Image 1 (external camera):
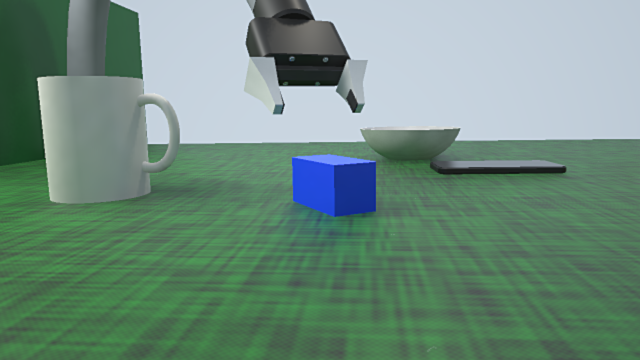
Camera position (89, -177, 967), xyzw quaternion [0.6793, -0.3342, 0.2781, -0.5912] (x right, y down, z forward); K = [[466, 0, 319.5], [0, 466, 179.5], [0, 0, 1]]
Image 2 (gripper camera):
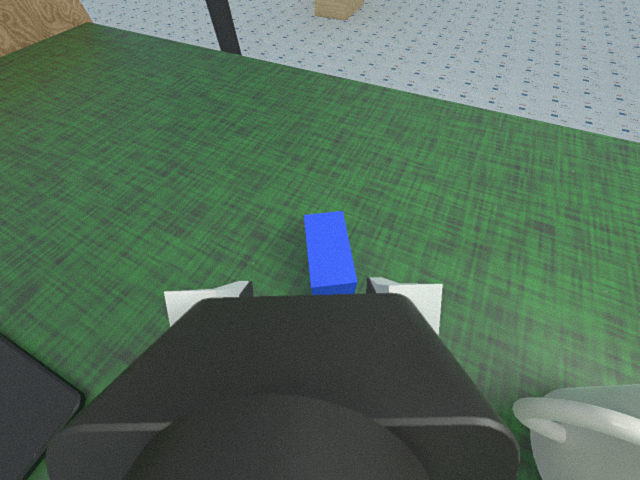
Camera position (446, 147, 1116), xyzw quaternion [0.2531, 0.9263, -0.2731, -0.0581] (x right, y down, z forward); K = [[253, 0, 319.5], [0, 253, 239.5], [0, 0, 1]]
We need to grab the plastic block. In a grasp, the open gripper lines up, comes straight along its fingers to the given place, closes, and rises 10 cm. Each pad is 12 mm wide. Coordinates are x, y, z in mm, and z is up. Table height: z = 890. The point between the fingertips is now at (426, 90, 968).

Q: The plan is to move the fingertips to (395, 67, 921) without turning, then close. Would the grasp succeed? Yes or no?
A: Yes

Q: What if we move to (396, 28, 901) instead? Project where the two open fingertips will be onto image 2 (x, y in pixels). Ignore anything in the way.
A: (275, 248) and (345, 246)

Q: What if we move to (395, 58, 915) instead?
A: (286, 265) and (366, 263)

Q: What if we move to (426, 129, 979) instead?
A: (276, 343) and (413, 340)

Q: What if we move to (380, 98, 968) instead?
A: (323, 265) and (431, 262)

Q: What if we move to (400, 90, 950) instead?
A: (293, 281) and (393, 278)

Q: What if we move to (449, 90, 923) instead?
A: (239, 327) and (332, 324)

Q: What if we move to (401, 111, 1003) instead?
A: (297, 272) and (441, 268)
